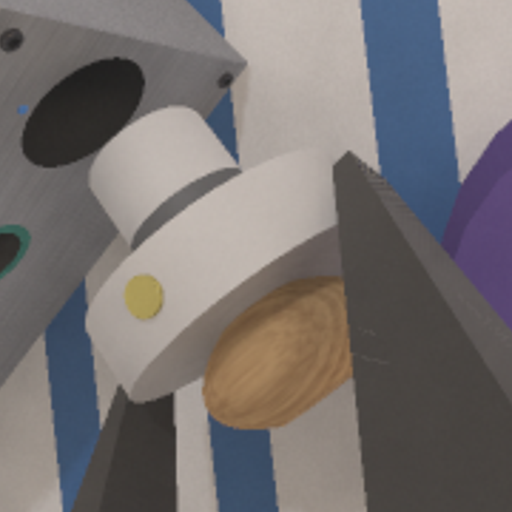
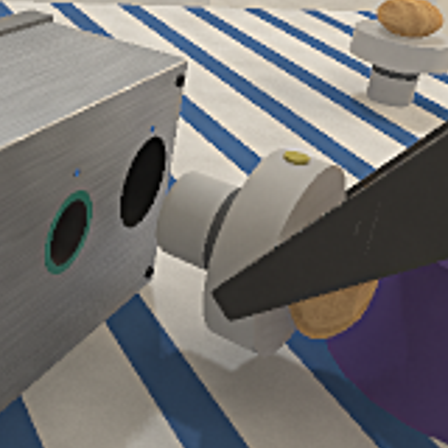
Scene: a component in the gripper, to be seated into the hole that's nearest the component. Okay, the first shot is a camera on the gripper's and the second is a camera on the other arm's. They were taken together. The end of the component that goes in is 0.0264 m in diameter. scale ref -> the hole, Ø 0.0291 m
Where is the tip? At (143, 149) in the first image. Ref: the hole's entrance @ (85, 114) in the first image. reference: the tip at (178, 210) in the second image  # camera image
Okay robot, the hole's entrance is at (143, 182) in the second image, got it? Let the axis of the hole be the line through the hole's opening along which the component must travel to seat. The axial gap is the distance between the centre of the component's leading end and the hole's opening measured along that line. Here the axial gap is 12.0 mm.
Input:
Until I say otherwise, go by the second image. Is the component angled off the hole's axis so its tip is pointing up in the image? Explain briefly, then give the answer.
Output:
Tip at (178, 210)
50 mm back along its center line: (334, 275)
If it were straight, that would be at (340, 267)
The difference has a component of 8.5 px down in the image
At about 3.63 px/mm, that's 8.5 / 3.63 = 2.3 mm
Its tail end leans asin(2.3 / 50) = 3° that way, so its tip points up in the image
Final answer: Yes
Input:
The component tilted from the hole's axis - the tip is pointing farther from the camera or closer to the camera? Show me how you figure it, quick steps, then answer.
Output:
If it were straight, the component would be seen about 71° from end-on
It's seen about 66° from end-on
Its tail end leans 71 - 66 = 5° closer to the camera, so its tip points farther from the camera
Final answer: Farther
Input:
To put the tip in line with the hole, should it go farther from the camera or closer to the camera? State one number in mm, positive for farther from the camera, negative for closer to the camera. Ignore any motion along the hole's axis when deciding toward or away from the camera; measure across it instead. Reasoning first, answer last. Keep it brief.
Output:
The second image: tip at (178, 210), hole at (143, 182)
The first image: tip at (143, 149), hole at (85, 114)
Let g be the gap along the axis, d the offset away from the second image's camera, and s the offset downward in the second image
s ≈ 4.6 mm
In the second image it looks 12.7 mm out along the axis: 0.93 g + 0.37 d = 12.7
In the first image it looks 4.3 mm across the axis (right is positive): 1.0 d + 0.02 s = 4.3
Solving: g = 12.0 mm, d = 4.2 mm
Final answer: -4.2
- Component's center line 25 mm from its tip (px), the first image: (213, 245)
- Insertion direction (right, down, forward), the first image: [-0.63, -0.70, 0.34]
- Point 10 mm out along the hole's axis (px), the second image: (173, 192)
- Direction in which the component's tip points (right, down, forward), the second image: [-0.80, -0.32, 0.50]
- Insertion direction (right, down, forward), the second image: [-0.86, -0.29, 0.43]
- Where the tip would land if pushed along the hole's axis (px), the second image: (143, 198)
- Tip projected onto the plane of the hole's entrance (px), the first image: (109, 110)
